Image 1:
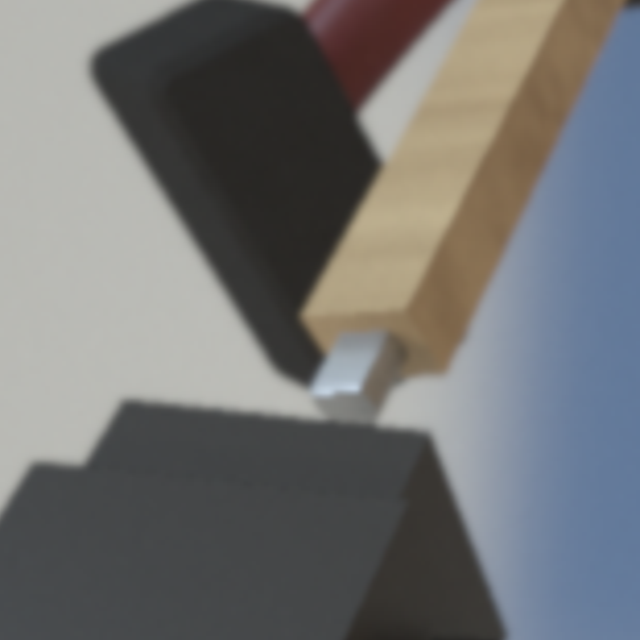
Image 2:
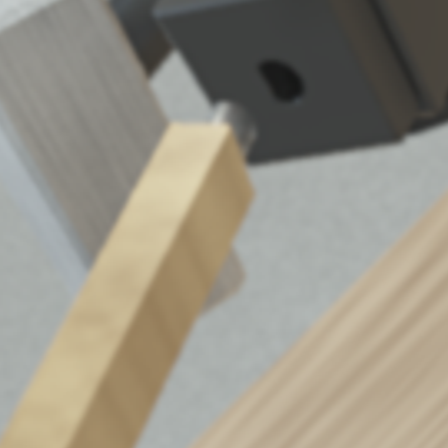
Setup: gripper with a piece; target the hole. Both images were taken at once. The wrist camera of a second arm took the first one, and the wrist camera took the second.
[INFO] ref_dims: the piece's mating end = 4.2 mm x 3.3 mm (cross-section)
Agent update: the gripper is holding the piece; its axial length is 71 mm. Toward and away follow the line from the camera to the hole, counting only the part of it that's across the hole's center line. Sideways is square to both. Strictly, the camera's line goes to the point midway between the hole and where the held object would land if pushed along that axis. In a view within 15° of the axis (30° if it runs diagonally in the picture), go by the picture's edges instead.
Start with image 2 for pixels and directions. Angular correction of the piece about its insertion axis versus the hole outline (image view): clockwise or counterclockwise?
counterclockwise

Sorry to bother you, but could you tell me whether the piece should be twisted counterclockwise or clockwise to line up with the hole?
Counterclockwise

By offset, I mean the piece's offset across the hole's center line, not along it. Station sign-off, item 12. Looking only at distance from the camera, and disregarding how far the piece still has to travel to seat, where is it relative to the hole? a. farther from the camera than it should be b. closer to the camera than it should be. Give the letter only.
b

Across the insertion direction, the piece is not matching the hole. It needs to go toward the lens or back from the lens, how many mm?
Back from the lens, 1.2 mm.

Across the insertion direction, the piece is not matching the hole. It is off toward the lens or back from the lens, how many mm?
Toward the lens, 1.2 mm.

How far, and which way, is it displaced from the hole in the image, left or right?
2.0 mm left

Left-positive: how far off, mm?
2.0 mm
